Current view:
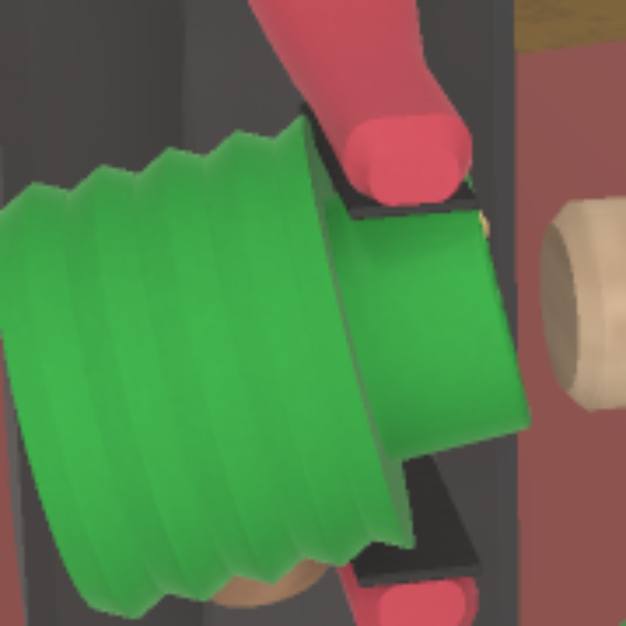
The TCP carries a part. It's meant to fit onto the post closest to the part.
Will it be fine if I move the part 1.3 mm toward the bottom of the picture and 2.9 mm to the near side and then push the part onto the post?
No. Swing the part's back end 9° toward the top of the picture and 12° to the near side, pivoting on its leading end. Then make that move, and guide it straight on.

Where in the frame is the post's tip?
[558, 307]

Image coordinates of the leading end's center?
[499, 293]

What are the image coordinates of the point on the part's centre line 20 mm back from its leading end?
[221, 364]

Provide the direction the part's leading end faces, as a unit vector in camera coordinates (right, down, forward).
[0.97, -0.25, -0.02]

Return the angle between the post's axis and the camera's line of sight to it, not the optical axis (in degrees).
78

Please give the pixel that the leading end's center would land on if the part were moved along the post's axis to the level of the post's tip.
[548, 289]

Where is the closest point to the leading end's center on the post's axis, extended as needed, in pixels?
[509, 311]
